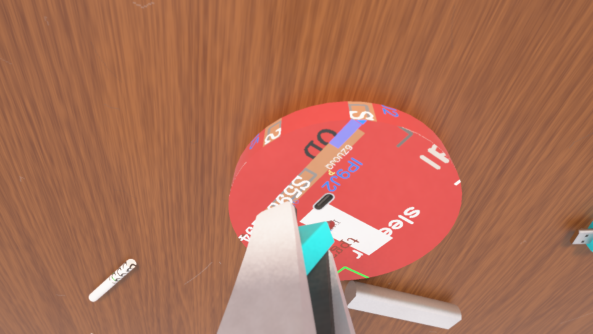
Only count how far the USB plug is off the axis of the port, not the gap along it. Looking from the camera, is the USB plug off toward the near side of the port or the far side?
Far side
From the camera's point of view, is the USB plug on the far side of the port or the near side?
The far side
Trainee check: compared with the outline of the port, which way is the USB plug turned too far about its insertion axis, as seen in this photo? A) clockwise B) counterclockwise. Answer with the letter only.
A
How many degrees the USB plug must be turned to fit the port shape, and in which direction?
25° counterclockwise
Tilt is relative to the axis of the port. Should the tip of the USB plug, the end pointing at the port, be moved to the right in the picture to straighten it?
No
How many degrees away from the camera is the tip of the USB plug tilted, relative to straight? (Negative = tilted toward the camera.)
23°
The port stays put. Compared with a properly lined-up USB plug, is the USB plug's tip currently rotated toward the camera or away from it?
The tip is rotated 23° away from the camera.
